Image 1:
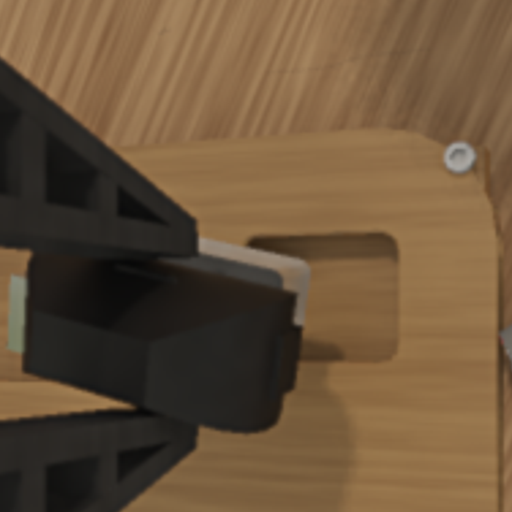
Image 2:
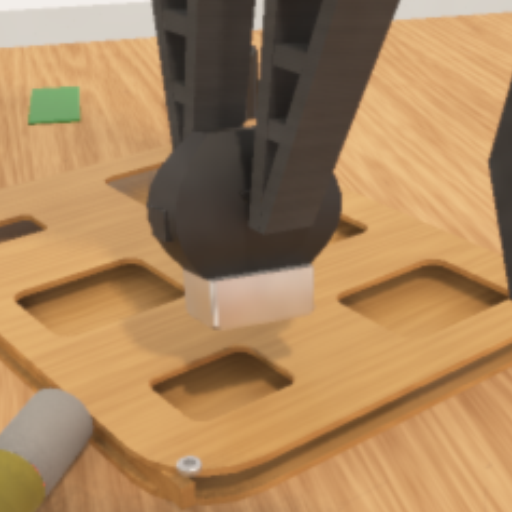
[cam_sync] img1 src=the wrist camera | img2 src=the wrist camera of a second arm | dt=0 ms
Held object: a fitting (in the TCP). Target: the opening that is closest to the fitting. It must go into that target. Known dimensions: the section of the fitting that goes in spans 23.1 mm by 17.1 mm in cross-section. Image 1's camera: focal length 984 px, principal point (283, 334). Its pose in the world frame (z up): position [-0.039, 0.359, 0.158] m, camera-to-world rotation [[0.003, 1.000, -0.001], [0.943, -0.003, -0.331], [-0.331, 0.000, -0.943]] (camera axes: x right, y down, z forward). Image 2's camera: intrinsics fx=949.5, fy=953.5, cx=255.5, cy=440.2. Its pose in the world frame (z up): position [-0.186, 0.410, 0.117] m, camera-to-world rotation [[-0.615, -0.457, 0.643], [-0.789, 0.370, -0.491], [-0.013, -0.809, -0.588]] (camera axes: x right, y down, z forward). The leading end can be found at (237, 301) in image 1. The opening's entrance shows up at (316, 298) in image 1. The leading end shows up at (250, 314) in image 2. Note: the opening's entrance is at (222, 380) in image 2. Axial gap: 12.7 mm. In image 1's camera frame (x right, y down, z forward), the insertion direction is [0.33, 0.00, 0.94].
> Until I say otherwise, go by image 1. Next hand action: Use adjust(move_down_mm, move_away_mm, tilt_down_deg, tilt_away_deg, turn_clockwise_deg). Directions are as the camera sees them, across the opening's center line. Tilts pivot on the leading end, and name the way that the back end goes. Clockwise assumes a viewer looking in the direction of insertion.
adjust(-1.6, -8.2, -13, -5, -13)
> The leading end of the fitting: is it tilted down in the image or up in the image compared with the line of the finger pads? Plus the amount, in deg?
up, 12.0 degrees
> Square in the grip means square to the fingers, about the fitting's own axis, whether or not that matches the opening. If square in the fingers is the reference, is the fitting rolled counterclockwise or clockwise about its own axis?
clockwise
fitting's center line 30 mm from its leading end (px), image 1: (122, 344)
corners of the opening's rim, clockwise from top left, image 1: (239, 236), (398, 231), (398, 362), (239, 361)
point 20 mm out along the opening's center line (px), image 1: (273, 293)
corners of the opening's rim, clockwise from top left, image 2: (143, 381), (242, 342), (300, 379), (198, 424)
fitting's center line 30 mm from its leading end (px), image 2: (241, 166)
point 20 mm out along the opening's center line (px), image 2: (218, 295)
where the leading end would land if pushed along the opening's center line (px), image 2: (251, 366)
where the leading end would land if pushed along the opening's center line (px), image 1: (266, 303)
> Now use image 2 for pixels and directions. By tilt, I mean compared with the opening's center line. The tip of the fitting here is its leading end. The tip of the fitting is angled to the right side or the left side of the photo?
It is angled to the right side.
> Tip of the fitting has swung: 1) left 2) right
2
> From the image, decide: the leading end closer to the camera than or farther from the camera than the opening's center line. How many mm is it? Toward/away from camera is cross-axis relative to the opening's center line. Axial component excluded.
farther, 5.5 mm
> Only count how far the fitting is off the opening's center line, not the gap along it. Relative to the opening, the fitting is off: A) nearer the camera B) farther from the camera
B
